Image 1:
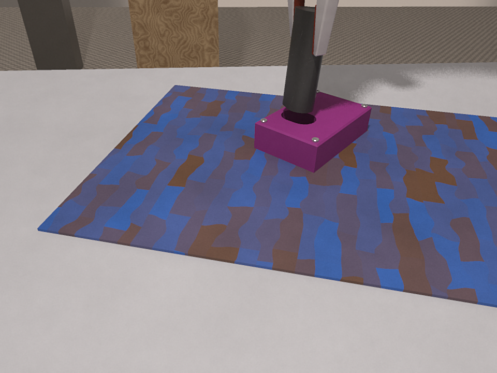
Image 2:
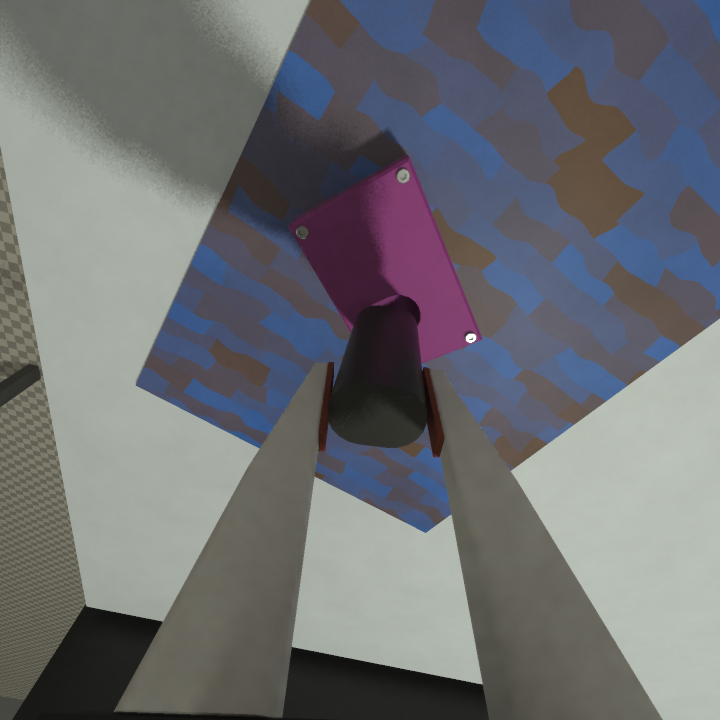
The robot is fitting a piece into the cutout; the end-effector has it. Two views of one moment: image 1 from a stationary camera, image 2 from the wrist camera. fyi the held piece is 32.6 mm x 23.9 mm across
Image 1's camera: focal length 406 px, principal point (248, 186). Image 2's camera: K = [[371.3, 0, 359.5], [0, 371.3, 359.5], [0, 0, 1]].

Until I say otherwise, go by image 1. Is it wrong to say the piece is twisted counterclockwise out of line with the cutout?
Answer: Yes
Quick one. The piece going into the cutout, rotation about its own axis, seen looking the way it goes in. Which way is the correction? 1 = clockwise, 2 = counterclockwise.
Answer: 2
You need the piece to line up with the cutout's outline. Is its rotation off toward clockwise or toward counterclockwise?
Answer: It's off toward clockwise.
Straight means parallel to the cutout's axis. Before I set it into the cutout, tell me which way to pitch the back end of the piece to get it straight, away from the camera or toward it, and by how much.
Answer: Toward the camera by 5°
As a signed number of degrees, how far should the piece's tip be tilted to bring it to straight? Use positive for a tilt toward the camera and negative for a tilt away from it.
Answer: -5°
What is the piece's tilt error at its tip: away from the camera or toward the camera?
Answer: The tip is off by 5° toward the camera.
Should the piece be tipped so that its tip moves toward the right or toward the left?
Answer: Its tip should move toward the right.
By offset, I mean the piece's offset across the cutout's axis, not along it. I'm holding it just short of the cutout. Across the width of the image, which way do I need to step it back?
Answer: To the right.
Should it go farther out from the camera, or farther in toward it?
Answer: Farther in toward the camera, 1.8 mm.
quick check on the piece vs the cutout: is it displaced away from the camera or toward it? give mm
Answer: away from the camera, 1.8 mm
